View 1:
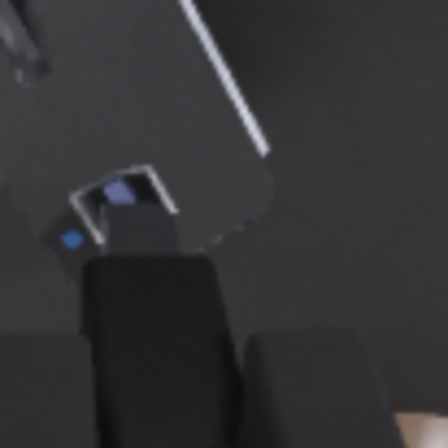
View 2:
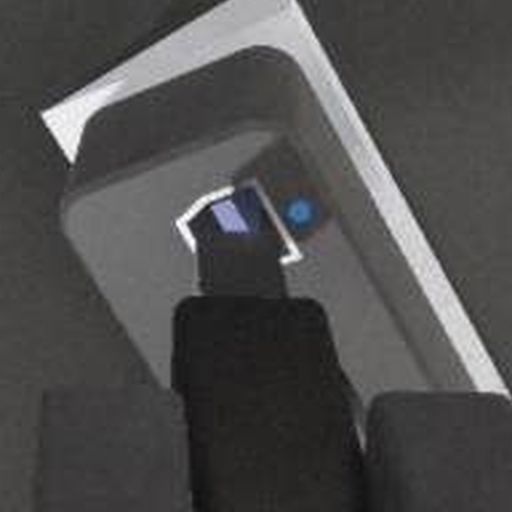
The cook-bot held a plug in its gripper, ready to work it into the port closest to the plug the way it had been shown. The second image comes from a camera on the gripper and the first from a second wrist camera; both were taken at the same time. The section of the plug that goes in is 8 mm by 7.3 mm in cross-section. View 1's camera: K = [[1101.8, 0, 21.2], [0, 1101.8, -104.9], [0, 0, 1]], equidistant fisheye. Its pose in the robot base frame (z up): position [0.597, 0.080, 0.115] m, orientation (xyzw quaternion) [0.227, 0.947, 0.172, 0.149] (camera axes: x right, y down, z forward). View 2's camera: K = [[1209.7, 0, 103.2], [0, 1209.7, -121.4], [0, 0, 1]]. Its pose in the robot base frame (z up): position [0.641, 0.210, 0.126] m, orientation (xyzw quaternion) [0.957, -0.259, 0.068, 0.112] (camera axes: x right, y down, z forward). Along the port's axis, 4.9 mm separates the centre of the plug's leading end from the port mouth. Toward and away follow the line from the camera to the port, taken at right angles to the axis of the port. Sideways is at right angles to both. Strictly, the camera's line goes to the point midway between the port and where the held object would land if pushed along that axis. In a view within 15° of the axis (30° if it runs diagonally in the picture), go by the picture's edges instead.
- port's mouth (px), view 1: [126, 208]
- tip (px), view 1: [135, 231]
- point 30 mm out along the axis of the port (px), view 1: [194, 373]
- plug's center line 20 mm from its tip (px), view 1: [153, 352]
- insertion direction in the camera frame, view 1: [-0.12, -0.23, 0.97]
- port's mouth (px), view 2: [235, 233]
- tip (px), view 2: [233, 266]
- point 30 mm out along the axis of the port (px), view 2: [222, 485]
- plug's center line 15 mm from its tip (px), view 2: [250, 376]
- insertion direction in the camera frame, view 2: [0.13, -0.35, 0.93]
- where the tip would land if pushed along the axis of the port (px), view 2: [234, 233]
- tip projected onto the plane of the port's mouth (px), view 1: [126, 208]
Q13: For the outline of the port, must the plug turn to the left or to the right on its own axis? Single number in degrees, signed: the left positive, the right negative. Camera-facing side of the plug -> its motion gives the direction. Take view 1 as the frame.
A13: +29
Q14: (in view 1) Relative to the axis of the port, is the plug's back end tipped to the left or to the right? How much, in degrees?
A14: 8° left
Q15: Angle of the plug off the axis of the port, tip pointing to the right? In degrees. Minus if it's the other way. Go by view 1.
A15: +8
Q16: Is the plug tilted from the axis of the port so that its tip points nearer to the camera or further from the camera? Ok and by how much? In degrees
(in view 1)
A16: 1° nearer
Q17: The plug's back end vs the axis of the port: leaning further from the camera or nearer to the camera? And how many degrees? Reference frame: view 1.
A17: 1° further
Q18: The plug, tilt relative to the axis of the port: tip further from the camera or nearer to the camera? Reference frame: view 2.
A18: further
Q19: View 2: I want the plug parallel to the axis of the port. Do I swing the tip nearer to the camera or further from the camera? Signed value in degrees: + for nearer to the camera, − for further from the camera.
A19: +4
